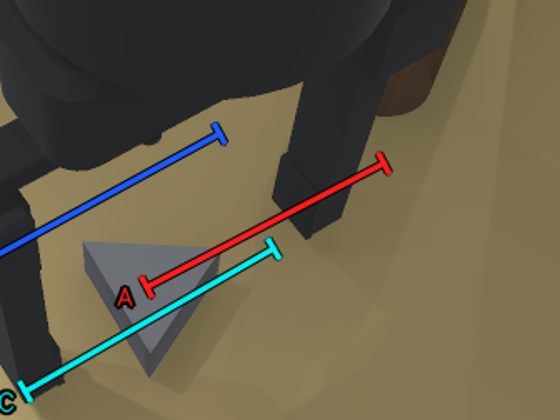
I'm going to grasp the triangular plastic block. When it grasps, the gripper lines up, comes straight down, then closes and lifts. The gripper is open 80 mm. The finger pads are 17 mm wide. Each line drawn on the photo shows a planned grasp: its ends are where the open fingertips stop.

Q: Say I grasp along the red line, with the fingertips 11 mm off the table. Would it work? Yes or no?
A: No
